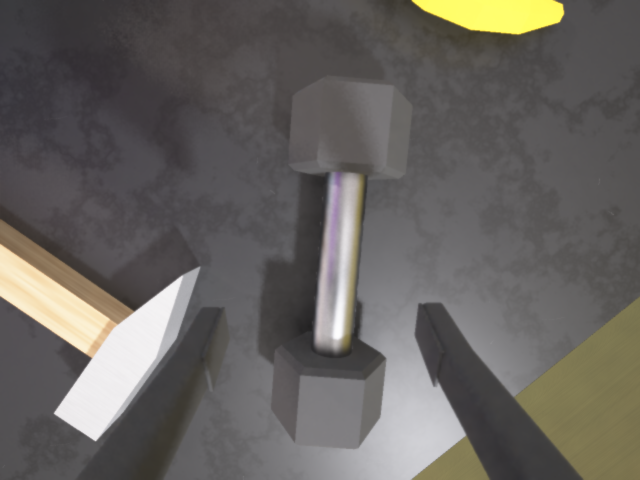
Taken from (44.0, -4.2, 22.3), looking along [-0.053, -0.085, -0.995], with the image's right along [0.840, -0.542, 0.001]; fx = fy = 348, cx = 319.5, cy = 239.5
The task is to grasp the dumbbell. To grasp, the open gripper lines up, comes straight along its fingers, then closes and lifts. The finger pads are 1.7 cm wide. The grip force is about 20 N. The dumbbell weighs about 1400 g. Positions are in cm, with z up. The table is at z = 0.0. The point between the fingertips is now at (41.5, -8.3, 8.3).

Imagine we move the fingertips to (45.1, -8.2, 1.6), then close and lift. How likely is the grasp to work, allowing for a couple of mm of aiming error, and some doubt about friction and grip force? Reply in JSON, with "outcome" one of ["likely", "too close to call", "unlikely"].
{"outcome": "likely"}

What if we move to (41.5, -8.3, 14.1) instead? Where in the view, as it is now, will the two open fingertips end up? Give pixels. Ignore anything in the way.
(165, 403) and (481, 396)

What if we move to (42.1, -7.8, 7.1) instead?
(239, 296) and (415, 293)

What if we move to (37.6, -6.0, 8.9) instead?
(111, 332) and (308, 328)

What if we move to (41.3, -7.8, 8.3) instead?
(217, 316) and (406, 312)

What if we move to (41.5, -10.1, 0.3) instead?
(275, 304) and (396, 301)

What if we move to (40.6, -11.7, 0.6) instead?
(277, 332) and (399, 330)

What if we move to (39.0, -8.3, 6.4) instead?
(195, 337) and (361, 333)

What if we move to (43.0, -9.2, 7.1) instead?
(273, 312) and (448, 309)
